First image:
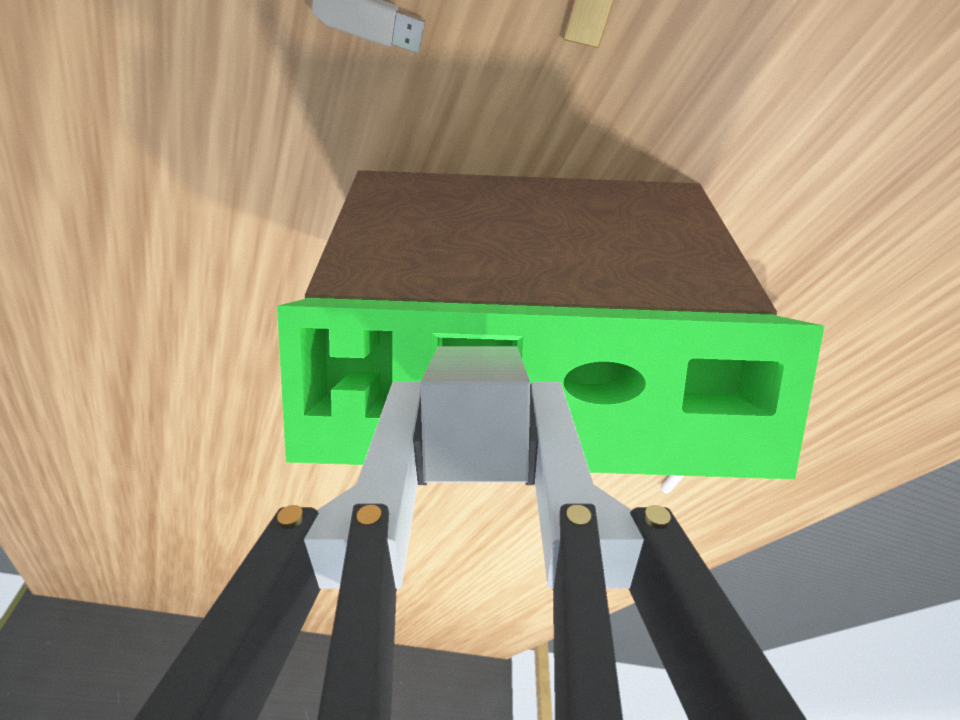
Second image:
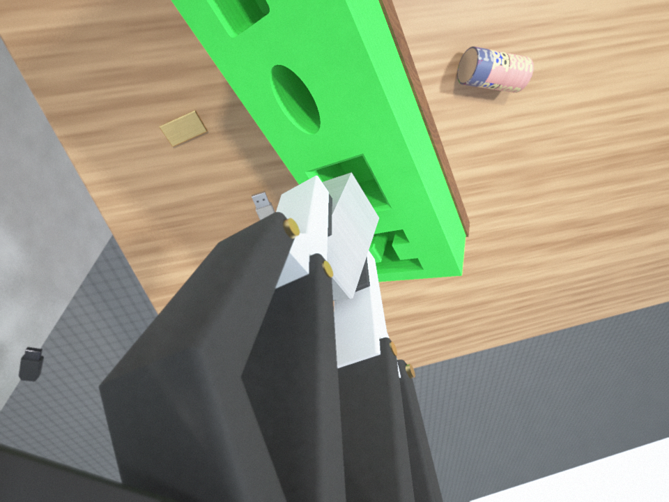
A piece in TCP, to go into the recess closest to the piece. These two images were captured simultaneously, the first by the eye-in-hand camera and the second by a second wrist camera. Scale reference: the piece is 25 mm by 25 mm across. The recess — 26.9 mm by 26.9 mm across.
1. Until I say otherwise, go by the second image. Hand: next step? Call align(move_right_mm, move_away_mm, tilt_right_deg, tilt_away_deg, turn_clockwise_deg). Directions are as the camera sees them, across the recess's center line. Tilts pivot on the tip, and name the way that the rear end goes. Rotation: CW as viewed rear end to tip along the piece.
align(0.6, 0.1, 0, 0, 2)
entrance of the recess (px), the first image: (476, 378)
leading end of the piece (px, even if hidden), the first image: (477, 384)
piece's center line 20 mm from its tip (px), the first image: (476, 403)
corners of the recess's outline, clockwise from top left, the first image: (437, 338), (518, 340), (513, 417), (435, 415)
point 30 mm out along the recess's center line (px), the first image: (474, 406)
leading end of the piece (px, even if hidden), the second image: (341, 202)
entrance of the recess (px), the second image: (348, 190)
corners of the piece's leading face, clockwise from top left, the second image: (306, 188), (351, 173), (377, 216), (333, 226)
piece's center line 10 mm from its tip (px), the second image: (334, 217)
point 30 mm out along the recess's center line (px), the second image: (327, 237)
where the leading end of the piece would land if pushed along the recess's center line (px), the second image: (347, 189)
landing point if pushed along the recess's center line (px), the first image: (477, 377)
